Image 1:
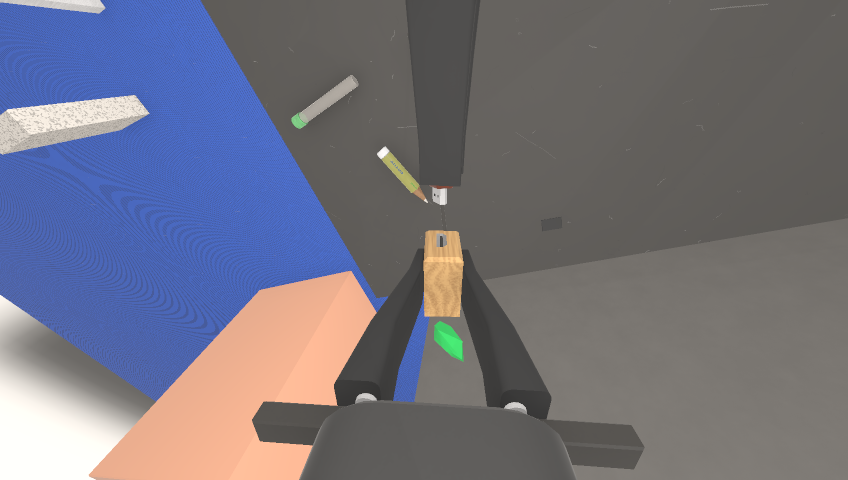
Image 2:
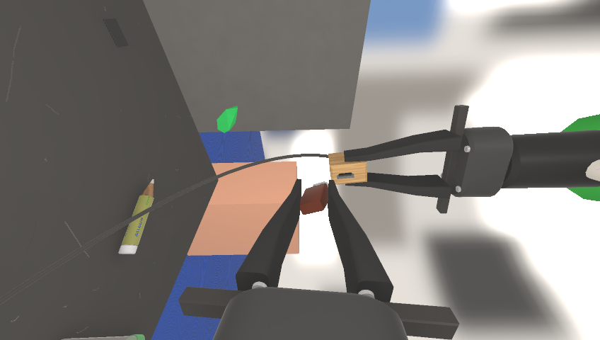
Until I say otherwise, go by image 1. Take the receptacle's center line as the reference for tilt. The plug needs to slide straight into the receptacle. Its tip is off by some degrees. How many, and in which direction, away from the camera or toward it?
11 degrees, toward the camera.

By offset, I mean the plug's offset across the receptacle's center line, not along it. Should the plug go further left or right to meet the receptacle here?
right

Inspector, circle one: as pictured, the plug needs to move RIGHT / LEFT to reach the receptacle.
Right

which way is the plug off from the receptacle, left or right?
left

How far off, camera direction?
22 mm too far from the camera.

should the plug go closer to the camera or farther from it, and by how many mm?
closer to the camera, 22 mm

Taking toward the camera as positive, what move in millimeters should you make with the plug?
22 mm
